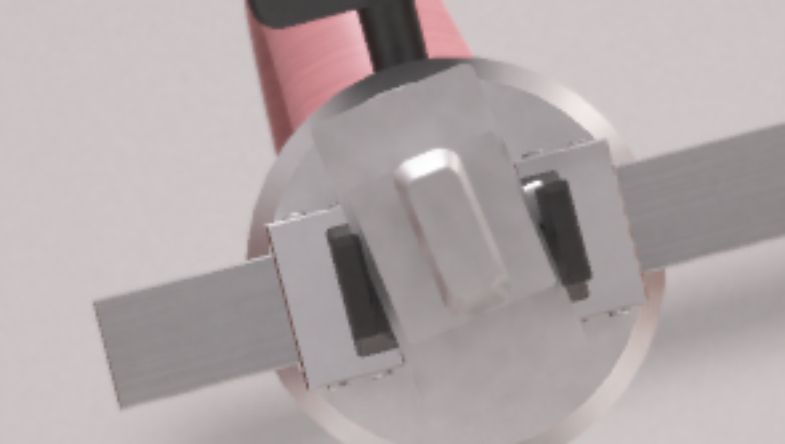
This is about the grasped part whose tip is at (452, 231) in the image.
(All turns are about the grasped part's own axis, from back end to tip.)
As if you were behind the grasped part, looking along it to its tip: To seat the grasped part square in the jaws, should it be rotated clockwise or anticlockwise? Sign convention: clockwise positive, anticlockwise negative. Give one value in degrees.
-8

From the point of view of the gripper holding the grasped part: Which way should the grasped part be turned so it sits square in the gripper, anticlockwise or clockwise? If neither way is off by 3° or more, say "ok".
Anticlockwise
